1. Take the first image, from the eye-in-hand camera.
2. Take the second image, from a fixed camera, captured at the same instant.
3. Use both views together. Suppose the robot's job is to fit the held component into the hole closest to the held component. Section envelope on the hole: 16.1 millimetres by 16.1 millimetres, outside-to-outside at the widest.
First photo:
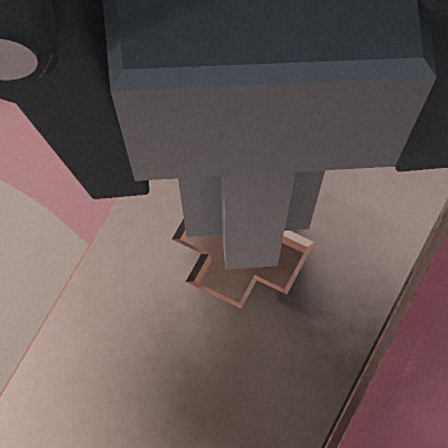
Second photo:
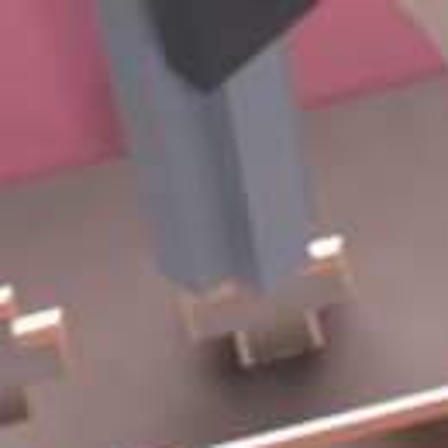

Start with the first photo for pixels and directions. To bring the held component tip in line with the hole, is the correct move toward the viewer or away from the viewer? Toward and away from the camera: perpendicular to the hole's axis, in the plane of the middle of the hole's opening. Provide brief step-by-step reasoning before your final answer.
The first photo: tip at [245, 208], hole at [243, 240]
The second photo: tip at [237, 247], hole at [266, 289]
Let g be the gap along the axis, d the offset away from the first photo's camera, and s the offset to the right in the first photo
s ≈ 1.0 mm
In the first photo it looks 4.0 mm out along the axis: 0.4 g + 0.91 d - 0.01 s = 4.0
In the second photo it looks 4.8 mm out along the axis: 0.64 g - 0.43 d + 0.63 s = 4.8
Solving: g = 7.3 mm, d = 1.2 mm
Final answer: Toward

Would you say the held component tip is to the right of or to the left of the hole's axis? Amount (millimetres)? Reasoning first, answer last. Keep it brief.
Tip at [245, 208], hole at [243, 240]
Gap along the axis ≈ 7.2 mm
Pushed straight in, it lands at [249, 231]
Its miss has a component of 7.6 px to the right
Scale that way ≈ 7.3 px/mm
Offset = 7.6 / 7.3 = 1.0 mm
Final answer: 1.0 mm right

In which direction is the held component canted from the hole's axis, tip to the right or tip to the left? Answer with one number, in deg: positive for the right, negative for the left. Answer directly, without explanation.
-4

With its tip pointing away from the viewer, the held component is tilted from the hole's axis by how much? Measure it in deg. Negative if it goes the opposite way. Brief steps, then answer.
Tip at [245, 208]
30 mm back along its center line: [251, 115]
If it were straight, that would be at [225, 78]
The difference has a component of 37.6 px toward the viewer
At about 8.98 px/mm, that's 37.6 / 8.98 = 4.2 mm
Its rear end leans asin(4.2 / 30) = 8° that way, so its tip points away from the viewer
Final answer: 8

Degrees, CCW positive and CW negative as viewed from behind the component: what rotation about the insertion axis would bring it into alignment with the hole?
-33°

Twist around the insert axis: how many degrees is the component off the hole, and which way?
33°, counterclockwise
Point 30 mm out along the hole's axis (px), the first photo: [223, 127]
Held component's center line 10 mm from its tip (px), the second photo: [222, 170]
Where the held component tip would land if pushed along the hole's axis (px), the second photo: [251, 292]

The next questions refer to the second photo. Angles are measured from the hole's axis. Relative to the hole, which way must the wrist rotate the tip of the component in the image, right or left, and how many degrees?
Right, 5 degrees

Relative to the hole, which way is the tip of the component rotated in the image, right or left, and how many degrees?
Left, 5 degrees
